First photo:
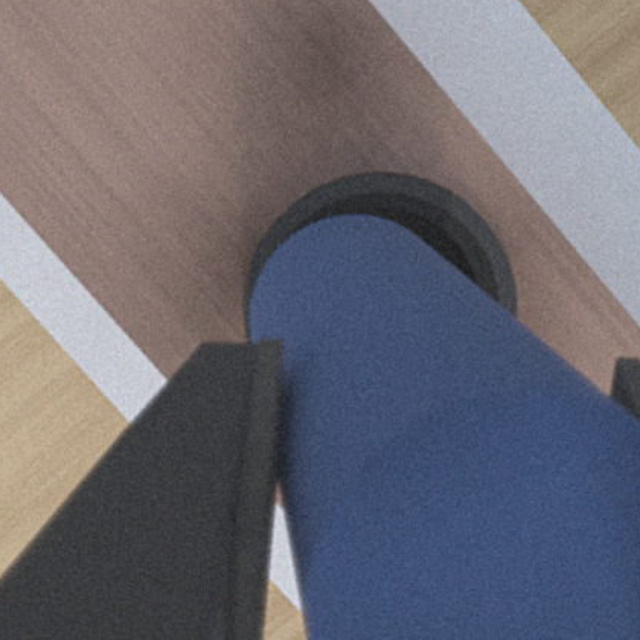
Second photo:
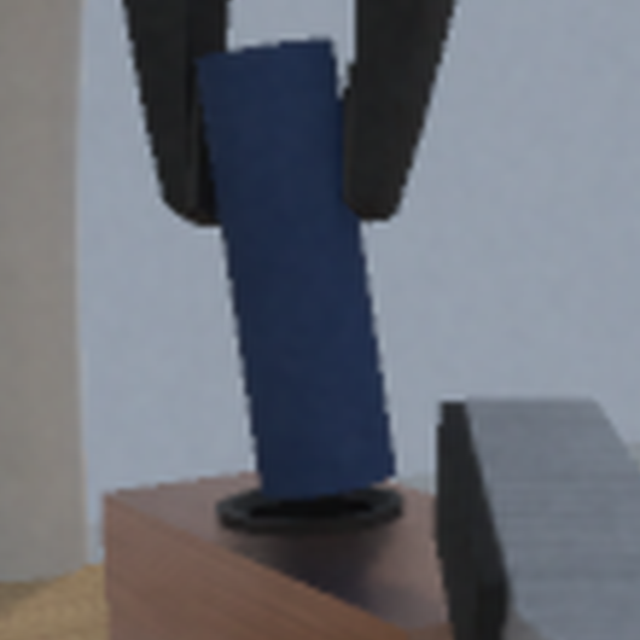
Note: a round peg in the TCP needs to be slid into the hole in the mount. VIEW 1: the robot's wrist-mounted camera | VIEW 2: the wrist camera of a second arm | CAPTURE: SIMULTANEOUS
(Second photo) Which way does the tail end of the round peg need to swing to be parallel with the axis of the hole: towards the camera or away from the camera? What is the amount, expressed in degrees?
towards, 1.1°
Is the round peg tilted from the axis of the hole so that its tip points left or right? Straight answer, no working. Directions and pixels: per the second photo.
right
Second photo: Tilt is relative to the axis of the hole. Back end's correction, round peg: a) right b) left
a
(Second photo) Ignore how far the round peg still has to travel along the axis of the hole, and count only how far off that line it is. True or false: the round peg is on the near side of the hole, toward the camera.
True
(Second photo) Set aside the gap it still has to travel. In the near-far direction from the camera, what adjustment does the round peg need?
Move it farther from the camera.
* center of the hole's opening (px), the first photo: [380, 310]
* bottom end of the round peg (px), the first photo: [353, 316]
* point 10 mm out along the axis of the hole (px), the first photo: [384, 330]
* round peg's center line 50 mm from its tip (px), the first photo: [439, 464]
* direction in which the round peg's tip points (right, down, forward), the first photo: [-0.14, -0.10, 0.98]
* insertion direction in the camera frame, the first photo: [-0.04, -0.11, 0.99]
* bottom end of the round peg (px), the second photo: [328, 481]
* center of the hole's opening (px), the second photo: [310, 500]
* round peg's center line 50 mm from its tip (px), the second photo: [284, 181]
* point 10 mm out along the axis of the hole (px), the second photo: [307, 441]
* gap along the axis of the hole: 3.2 mm
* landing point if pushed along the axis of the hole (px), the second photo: [329, 501]
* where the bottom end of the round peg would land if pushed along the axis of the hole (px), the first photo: [352, 310]
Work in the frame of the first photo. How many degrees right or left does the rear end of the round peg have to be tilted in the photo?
5.8° left.
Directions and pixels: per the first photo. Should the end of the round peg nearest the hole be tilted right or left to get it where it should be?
right
